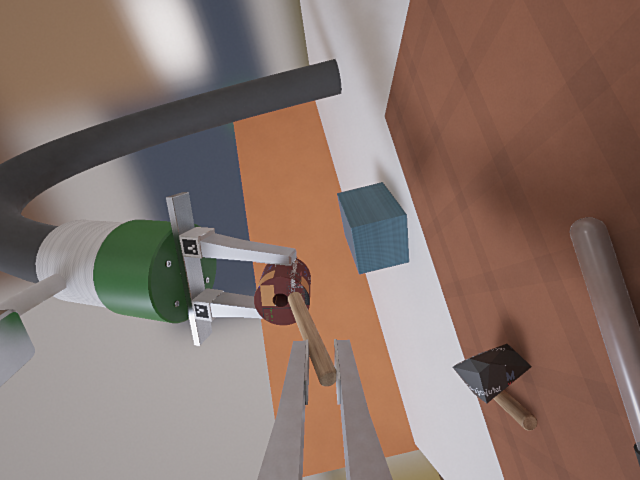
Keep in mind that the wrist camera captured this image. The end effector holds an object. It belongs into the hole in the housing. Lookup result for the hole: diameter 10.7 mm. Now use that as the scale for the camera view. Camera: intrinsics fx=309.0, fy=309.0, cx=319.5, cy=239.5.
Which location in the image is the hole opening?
x=280, y=300
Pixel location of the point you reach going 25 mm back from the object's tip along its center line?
x=304, y=319
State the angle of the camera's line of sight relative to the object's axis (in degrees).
33°
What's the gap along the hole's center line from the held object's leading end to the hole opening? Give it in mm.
5.5 mm
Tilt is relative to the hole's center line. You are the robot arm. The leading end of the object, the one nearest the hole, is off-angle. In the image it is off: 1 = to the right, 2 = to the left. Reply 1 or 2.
2
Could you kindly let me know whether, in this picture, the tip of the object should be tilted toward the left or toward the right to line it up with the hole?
The tip should be tilted toward the right.
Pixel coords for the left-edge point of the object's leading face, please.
x=288, y=297
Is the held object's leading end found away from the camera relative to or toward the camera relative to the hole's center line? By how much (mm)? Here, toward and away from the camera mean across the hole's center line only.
toward, 7.0 mm
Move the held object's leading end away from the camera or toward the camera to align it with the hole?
away
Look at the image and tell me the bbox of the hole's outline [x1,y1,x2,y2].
[272, 293, 288, 307]
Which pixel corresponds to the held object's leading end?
x=294, y=297
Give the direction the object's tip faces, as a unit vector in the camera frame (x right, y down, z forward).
[-0.29, -0.34, 0.89]
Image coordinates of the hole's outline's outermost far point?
x=279, y=307
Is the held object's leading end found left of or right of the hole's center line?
right
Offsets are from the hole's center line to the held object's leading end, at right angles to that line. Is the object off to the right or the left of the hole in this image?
The right
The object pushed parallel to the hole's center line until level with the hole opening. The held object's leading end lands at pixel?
x=295, y=293
